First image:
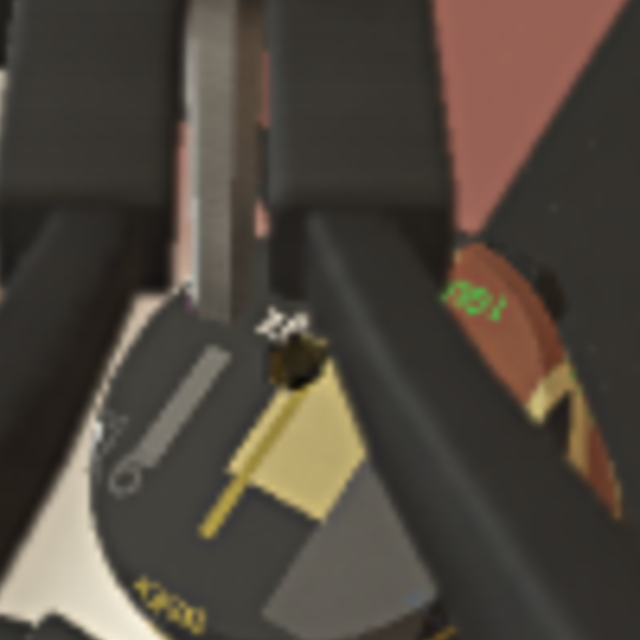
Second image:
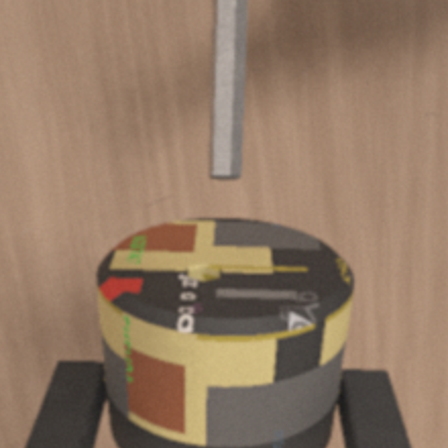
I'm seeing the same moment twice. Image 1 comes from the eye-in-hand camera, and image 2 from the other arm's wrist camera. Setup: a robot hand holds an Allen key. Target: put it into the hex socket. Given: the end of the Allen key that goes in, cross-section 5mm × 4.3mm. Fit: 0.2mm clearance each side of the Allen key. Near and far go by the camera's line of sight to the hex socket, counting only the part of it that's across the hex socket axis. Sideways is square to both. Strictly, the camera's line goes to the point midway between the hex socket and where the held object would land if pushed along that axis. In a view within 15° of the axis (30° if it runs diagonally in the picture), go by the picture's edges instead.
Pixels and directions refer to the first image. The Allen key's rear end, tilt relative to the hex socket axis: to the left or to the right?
Right

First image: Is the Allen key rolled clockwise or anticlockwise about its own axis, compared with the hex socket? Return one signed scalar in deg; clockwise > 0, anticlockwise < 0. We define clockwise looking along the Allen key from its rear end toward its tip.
-18

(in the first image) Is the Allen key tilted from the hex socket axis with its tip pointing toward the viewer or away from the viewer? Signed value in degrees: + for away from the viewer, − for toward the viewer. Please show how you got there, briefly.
Tip at (222, 296)
30 mm back along its center line: (223, 148)
If it were straight, that would be at (82, 71)
The difference has a component of 114.6 px toward the viewer
At about 10.72 px/mm, that's 114.6 / 10.72 = 10.7 mm
Its rear end leans asin(10.7 / 30) = 21° that way, so its tip points away from the viewer
So: 21

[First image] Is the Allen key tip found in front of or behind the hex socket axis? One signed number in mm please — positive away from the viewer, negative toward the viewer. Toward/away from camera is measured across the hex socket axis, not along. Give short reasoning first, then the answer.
The first image: tip at (222, 296), hex socket at (297, 361)
The second image: tip at (224, 178), hex socket at (203, 272)
Let g be the gap along the axis, d the offset away from the first image's camera, and s the offset to the right in the first image
s ≈ -2.5 mm
In the first image it looks 7.4 mm out along the axis: 0.57 g + 0.82 d + 0.01 s = 7.4
In the second image it looks 13.5 mm out along the axis: 0.9 g - 0.38 d + 0.21 s = 13.5
Solving: g = 15.0 mm, d = -1.4 mm
So: -1.4
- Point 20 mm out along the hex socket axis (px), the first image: (220, 233)
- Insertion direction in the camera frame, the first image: [0.31, 0.67, 0.68]
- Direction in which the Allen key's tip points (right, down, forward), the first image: [-0.02, 0.51, 0.86]
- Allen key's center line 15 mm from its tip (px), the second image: (228, 69)
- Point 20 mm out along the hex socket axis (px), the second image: (205, 142)
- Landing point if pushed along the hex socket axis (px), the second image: (222, 272)
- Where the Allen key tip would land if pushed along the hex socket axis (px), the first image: (279, 389)
